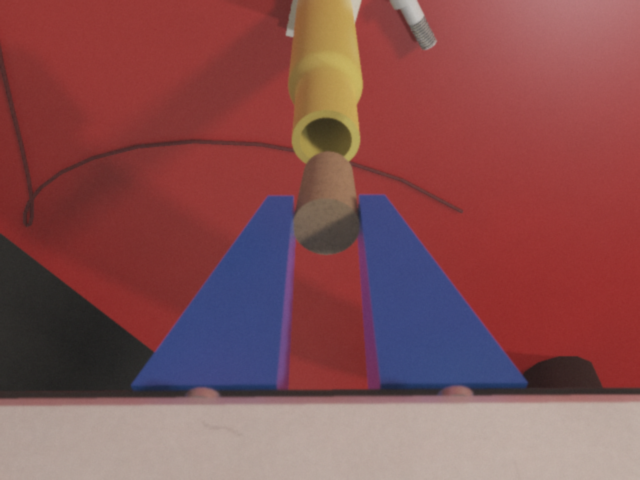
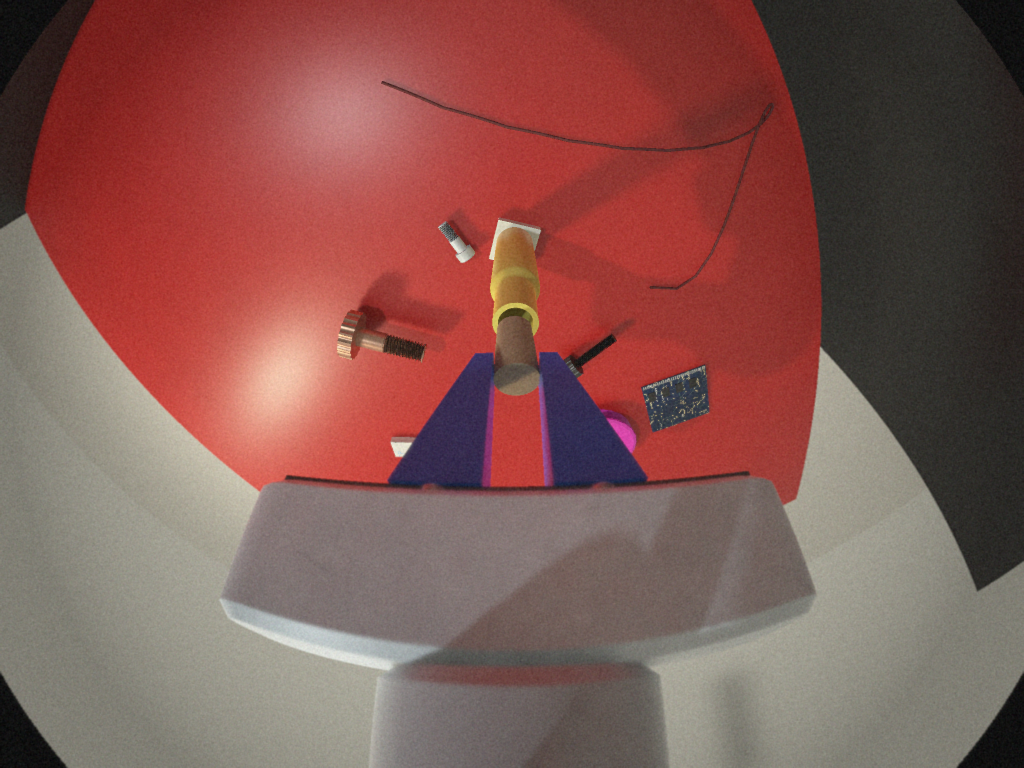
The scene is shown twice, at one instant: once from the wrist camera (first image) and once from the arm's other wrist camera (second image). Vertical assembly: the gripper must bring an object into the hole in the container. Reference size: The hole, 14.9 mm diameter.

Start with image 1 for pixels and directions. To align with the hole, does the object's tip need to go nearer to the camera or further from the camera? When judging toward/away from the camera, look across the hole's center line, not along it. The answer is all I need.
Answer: Nearer
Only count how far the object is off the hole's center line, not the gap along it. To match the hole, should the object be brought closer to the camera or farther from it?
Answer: Closer
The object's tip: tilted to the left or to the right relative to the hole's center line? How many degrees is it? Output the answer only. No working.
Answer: Right, 1 degree
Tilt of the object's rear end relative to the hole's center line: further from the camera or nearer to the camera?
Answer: Nearer
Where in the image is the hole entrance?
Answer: [325, 140]
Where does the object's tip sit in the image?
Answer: [328, 174]
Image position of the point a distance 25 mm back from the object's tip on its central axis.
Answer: [326, 223]
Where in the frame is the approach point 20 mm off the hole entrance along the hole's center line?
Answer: [326, 181]
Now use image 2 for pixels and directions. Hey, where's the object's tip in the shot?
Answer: [514, 330]
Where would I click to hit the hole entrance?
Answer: [515, 323]
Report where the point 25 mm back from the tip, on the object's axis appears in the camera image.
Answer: [516, 376]
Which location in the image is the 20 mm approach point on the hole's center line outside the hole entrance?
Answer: [516, 350]
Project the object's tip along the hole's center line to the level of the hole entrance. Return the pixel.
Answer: [514, 315]
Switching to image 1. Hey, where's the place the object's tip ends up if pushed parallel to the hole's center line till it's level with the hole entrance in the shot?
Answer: [327, 151]
